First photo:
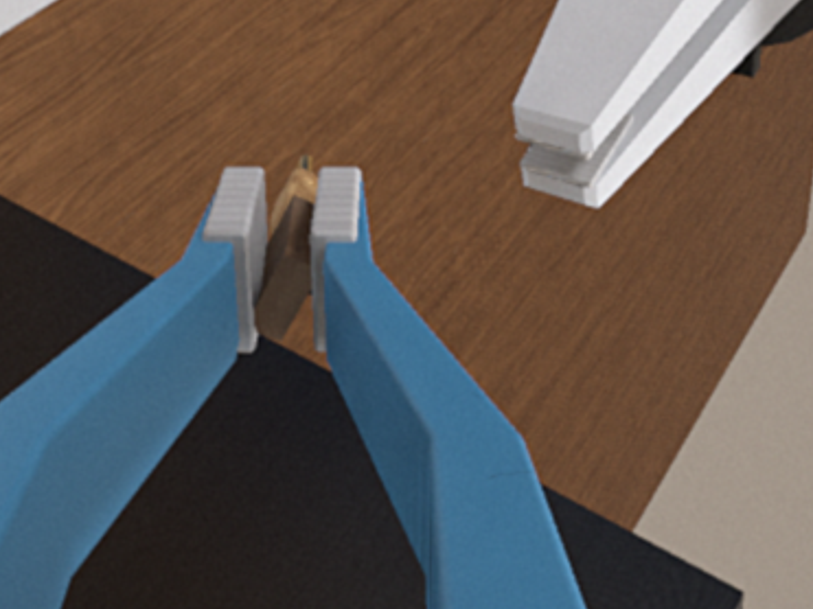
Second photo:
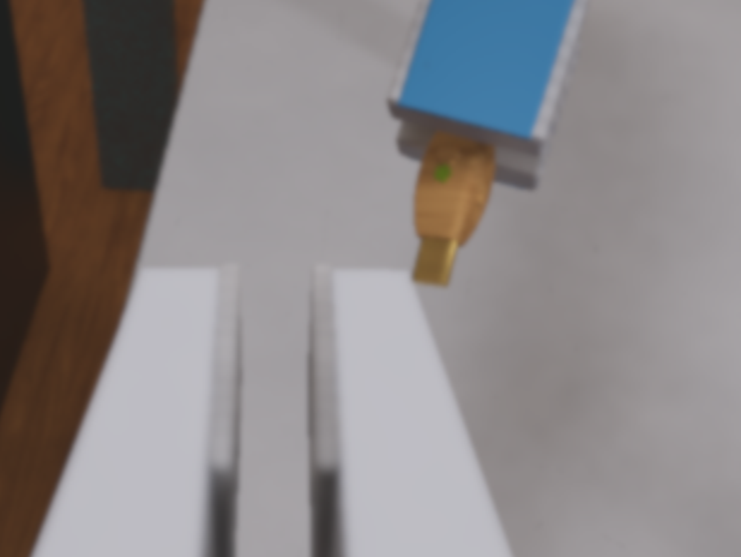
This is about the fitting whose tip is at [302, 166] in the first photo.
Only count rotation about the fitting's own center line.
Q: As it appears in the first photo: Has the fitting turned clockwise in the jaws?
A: Yes

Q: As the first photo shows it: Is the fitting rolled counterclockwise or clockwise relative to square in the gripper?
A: Clockwise
